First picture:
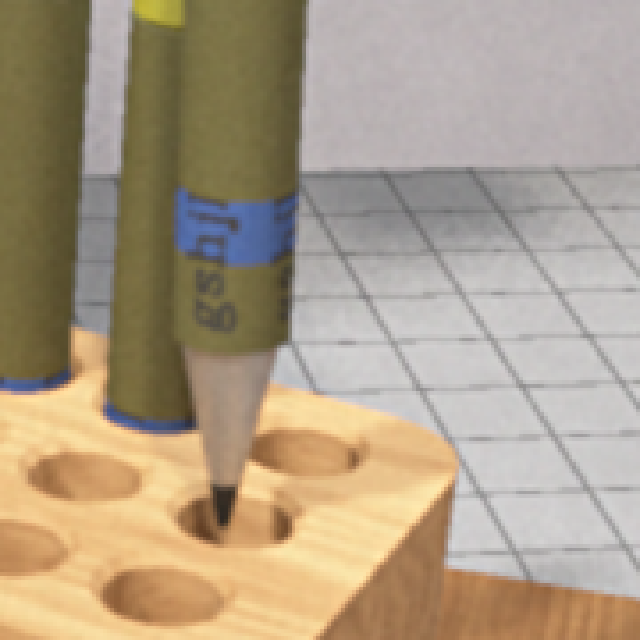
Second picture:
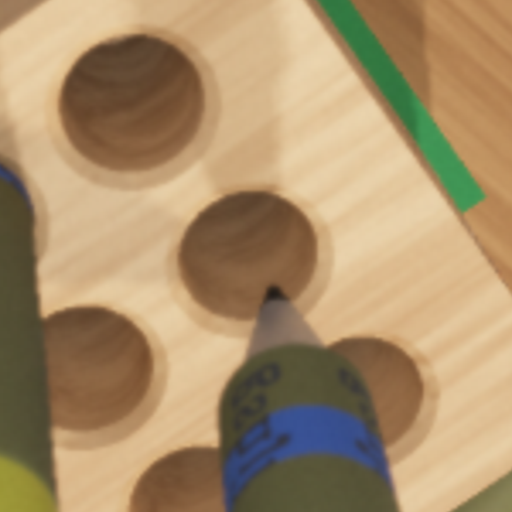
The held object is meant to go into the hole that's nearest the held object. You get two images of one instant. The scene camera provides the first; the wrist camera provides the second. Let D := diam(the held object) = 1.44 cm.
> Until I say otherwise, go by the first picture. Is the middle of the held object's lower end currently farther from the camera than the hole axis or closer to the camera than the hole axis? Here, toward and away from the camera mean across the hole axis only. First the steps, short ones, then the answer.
The first picture: leading end at [223, 526], hole at [236, 513]
The second picture: leading end at [273, 291], hole at [250, 261]
Let g be the gap along the axis, d the offset away from the first picture's camera, and s the offset to the right in the first picture
s ≈ -1.5 mm
In the first picture it looks -1.7 mm out along the axis: 0.87 g + 0.49 d = -1.7
In the second picture it looks 3.7 mm out along the axis: 0.44 g - 0.7 d - 0.56 s = 3.7
Solving: g = 0.3 mm, d = -3.9 mm
Final answer: closer

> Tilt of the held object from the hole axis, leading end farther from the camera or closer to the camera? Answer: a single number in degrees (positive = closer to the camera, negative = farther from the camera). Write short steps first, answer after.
If it were straight, the held object would be seen about 60° from end-on
It's seen about 64° from end-on
Its tail end leans 64 - 60 = 4° farther from the camera, so its leading end points closer to the camera
Final answer: 4

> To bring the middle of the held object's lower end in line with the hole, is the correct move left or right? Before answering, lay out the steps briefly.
Leading end at [223, 526], hole at [236, 513]
Gap along the axis ≈ 0.2 mm
Pushed straight in, it lands at [223, 527]
Its miss has a component of 11.8 px left
Scale that way ≈ 7.99 px/mm
Offset = 11.8 / 7.99 = 1.5 mm
Final answer: right

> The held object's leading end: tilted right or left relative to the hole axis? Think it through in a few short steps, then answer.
Leading end at [223, 526]
50 mm back along its center line: [239, 143]
If it were straight, that would be at [256, 156]
The difference has a component of 17.7 px left
At about 8.53 px/mm, that's 17.7 / 8.53 = 2.1 mm
Its tail end leans asin(2.1 / 50) = 2° that way, so its leading end points right
Final answer: right
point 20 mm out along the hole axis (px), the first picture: [249, 372]
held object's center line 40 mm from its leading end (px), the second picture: [309, 496]
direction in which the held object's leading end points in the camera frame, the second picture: [-0.05, -0.31, 0.95]
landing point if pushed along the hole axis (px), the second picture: [273, 290]

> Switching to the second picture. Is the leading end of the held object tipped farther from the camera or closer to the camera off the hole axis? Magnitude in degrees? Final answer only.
farther, 2 deg

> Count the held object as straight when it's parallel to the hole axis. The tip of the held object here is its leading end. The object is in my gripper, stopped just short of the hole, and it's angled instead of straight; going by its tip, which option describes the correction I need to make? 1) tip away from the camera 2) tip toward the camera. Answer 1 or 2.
2

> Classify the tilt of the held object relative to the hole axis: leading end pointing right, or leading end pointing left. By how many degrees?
right, 4 deg

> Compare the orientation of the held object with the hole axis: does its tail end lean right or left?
left
